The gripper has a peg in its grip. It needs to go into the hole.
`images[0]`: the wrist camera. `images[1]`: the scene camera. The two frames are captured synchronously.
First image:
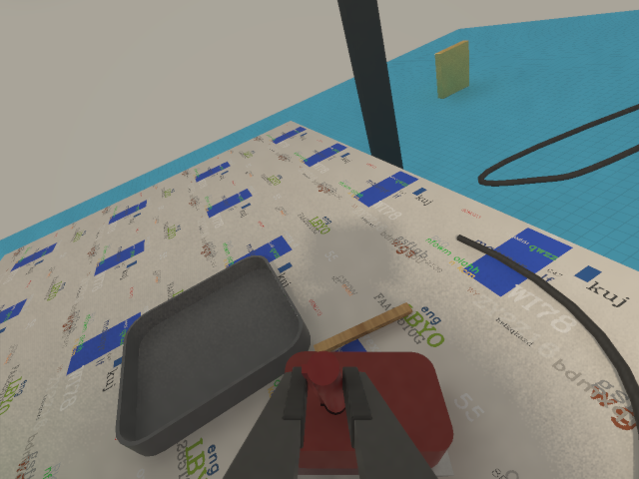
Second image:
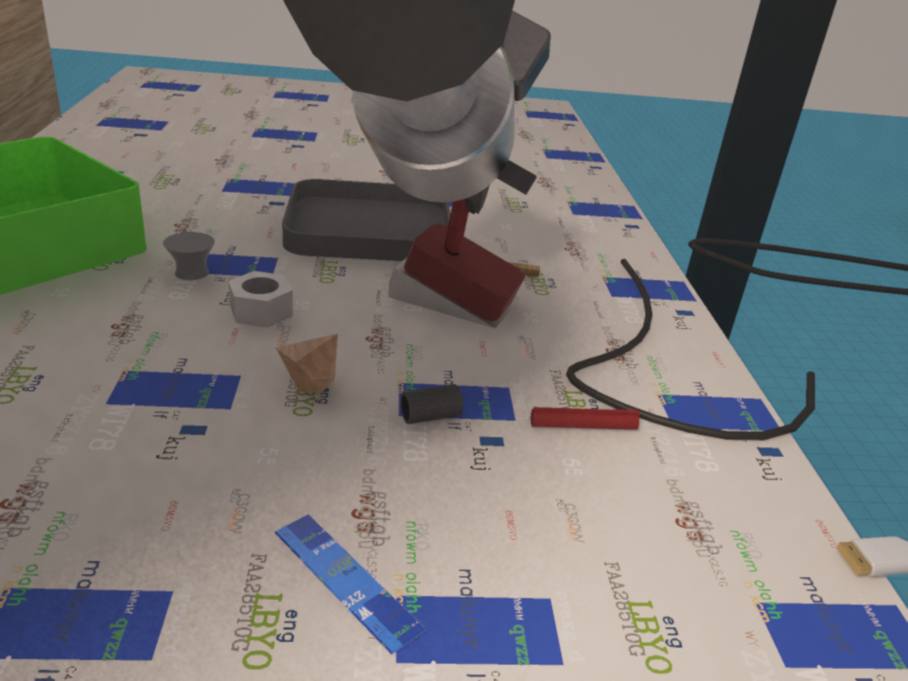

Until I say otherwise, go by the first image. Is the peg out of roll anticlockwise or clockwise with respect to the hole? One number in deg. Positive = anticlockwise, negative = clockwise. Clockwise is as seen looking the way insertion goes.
+0.3

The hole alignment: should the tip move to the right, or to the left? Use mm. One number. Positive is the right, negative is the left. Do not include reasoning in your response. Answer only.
-0.1

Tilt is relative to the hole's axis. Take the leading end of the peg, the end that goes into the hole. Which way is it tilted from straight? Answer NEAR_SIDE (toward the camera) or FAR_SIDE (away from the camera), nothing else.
FAR_SIDE

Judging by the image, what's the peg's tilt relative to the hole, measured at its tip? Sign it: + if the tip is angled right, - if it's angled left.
4.3°

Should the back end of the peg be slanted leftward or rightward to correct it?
It should be slanted rightward.
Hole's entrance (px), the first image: [335, 403]
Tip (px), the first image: [335, 400]
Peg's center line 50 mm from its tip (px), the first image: [326, 376]
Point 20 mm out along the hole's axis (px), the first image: [336, 382]
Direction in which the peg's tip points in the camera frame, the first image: [0.11, 0.58, 0.81]
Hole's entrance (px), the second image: [452, 251]
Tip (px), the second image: [453, 248]
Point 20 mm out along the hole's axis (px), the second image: [462, 228]
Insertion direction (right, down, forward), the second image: [-0.36, 0.73, 0.58]
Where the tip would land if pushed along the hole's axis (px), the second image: [452, 251]
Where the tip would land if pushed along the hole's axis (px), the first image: [335, 403]

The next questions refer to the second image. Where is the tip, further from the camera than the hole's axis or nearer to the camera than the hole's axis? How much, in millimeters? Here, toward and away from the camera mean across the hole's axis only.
0.0 mm
